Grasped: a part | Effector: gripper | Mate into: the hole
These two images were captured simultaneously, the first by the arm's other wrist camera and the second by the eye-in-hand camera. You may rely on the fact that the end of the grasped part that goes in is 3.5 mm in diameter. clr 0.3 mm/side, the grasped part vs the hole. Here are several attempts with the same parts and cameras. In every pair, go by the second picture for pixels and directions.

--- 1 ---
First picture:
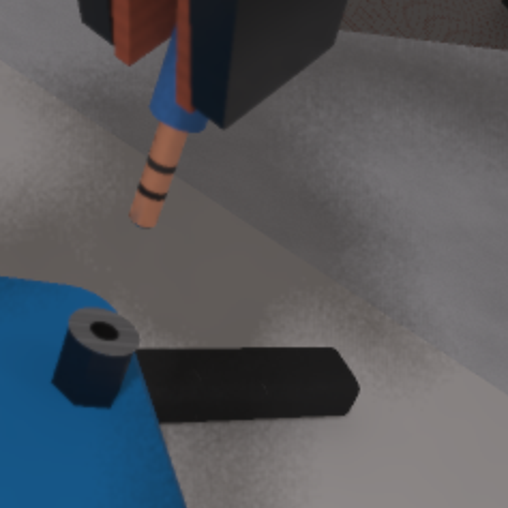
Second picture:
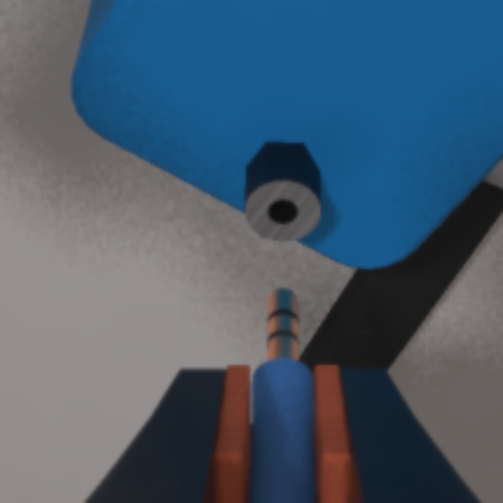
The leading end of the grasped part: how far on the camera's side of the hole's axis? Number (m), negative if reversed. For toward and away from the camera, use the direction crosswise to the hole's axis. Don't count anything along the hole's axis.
0.0000

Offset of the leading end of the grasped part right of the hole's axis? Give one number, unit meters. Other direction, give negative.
0.0000
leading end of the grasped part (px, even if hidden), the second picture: (282, 296)
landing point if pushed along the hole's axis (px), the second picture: (282, 211)
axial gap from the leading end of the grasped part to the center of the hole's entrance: 0.0167 m

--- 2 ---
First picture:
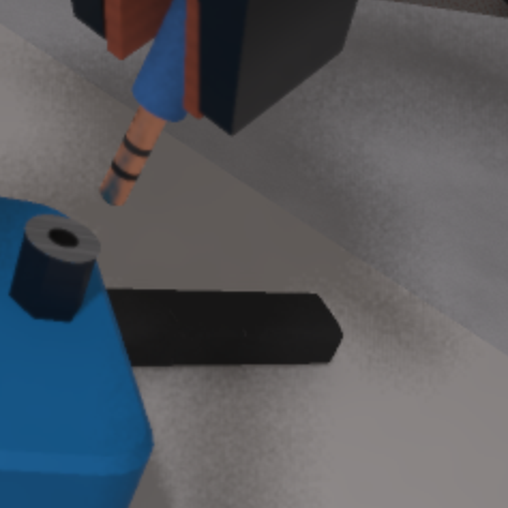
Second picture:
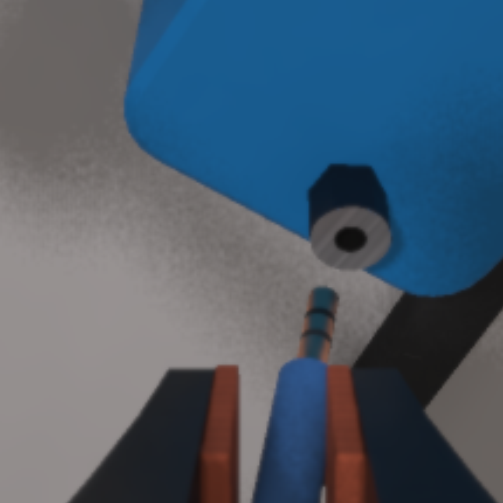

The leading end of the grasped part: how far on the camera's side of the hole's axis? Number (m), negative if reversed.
-0.0023

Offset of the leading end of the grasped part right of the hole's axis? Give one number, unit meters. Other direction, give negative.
-0.0034
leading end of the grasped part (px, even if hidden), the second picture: (324, 294)
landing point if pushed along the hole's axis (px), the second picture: (323, 255)
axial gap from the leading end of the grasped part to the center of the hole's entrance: 0.0073 m

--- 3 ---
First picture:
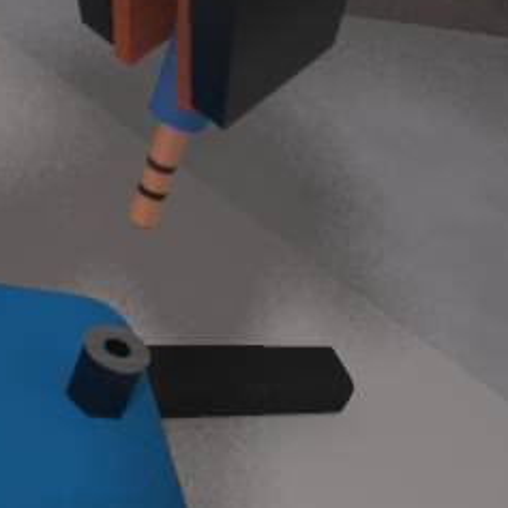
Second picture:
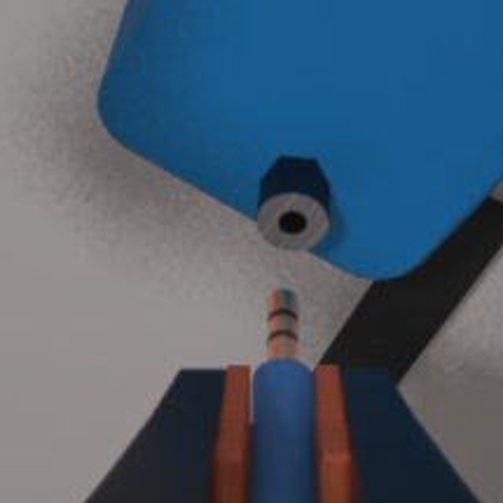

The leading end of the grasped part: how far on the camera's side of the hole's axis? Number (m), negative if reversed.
0.0063

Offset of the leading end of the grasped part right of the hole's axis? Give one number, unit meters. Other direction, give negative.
-0.0005
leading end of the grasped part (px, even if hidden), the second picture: (282, 296)
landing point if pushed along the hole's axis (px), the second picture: (291, 184)
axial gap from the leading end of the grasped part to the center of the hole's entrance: 0.0231 m

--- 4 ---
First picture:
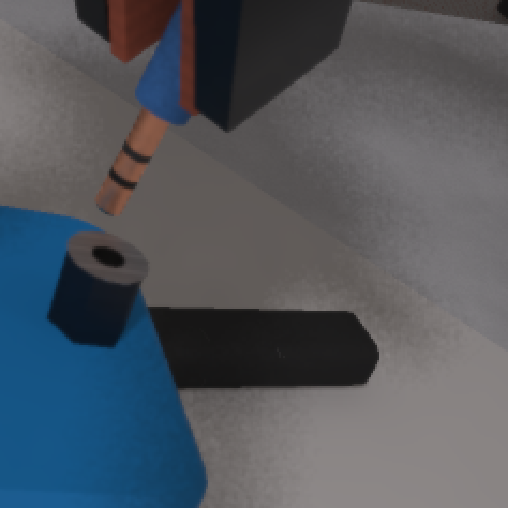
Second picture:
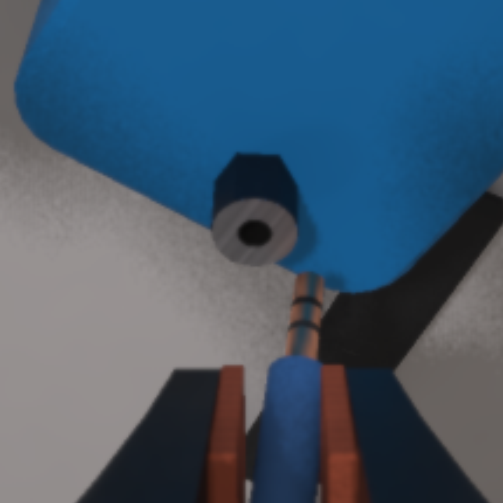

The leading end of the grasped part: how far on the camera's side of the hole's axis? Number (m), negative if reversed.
-0.0060

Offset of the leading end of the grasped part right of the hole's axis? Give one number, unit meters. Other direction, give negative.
0.0064
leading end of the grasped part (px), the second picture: (310, 278)
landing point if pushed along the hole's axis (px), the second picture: (310, 273)
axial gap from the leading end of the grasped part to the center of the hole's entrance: 0.0008 m

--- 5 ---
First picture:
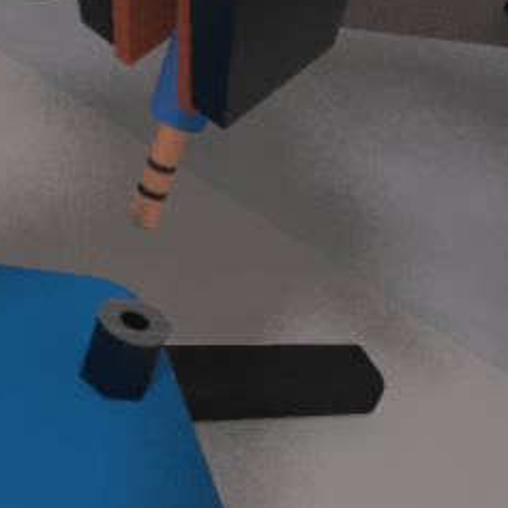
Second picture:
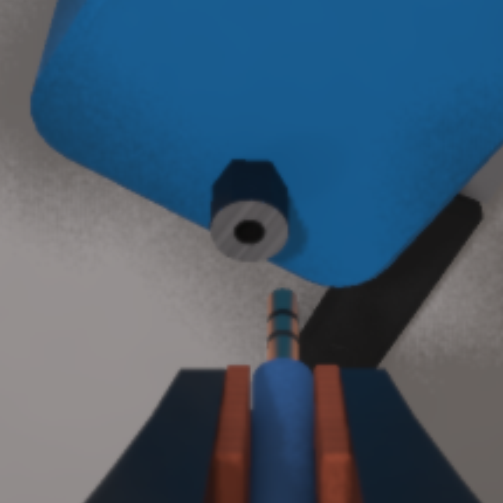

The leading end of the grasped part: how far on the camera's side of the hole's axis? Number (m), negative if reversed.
-0.0006

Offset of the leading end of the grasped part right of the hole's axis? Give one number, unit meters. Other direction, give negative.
0.0040
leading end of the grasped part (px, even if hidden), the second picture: (282, 296)
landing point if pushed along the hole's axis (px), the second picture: (281, 235)
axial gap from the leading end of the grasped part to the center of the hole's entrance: 0.0118 m
